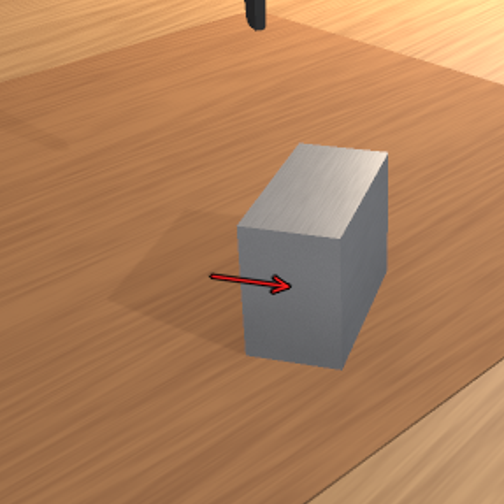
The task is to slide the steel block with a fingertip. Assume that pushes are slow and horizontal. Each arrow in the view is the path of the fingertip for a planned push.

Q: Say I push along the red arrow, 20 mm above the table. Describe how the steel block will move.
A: It slides, and turns counterclockwise by about 20° (seen from above).
